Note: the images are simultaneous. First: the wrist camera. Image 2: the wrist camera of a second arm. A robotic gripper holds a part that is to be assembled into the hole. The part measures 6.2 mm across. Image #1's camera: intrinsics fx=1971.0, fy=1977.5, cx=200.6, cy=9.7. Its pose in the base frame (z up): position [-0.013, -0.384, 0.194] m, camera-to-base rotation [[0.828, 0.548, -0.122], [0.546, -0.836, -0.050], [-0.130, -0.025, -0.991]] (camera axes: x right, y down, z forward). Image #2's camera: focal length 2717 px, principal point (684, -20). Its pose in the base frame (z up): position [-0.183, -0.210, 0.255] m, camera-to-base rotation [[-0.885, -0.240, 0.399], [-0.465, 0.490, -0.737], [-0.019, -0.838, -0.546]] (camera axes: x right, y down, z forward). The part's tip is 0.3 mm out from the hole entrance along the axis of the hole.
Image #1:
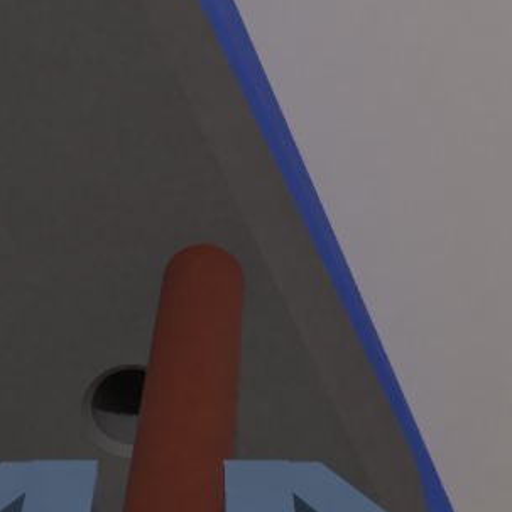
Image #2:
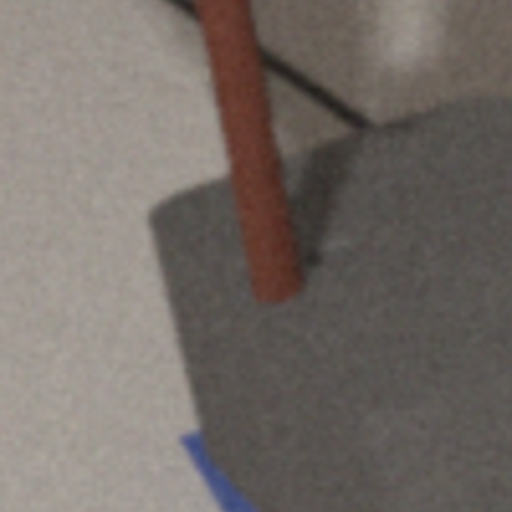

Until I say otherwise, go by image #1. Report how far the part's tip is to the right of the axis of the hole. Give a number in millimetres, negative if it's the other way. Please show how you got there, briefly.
Tip at (203, 283), hole at (132, 411)
Gap along the axis ≈ 0.3 mm
Pushed straight in, it lands at (203, 281)
Its miss has a component of 66.4 px to the right
Scale that way ≈ 13.25 px/mm
Offset = 66.4 / 13.25 = 5.0 mm
So: 5.0

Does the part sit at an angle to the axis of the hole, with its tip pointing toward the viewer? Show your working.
If it were straight, the part would be seen about 23° from end-on
It's seen about 21° from end-on
Its back end leans 23 - 21 = 2° toward the viewer, so its tip points away from the viewer
So: no

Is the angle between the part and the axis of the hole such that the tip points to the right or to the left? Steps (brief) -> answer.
Tip at (203, 283)
30 mm back along its center line: (182, 465)
If it were straight, that would be at (204, 482)
The difference has a component of 22.8 px to the left
At about 16.7 px/mm, that's 22.8 / 16.7 = 1.4 mm
Its back end leans asin(1.4 / 30) = 3° that way, so its tip points to the right
So: right

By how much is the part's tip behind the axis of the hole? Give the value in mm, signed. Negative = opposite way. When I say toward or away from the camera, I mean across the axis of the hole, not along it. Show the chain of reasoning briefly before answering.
Image #1: tip at (203, 283), hole at (132, 411)
Image #2: tip at (279, 291), hole at (330, 252)
Let g be the gap along the axis, d the offset away from image #1's camera, and s the offset to the right in image #1
s ≈ 5.0 mm
In image #1 it looks -9.7 mm out along the axis: 0.45 g + 0.89 d - 0.03 s = -9.7
In image #2 it looks -3.1 mm out along the axis: 0.93 g + 0.35 d + 0.07 s = -3.1
Solving: g = 0.4 mm, d = -10.9 mm
So: -10.9
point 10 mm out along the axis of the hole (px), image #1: (127, 475)
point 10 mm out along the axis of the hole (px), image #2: (313, 177)
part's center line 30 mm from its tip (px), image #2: (234, 57)
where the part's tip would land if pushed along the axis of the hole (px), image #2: (279, 294)
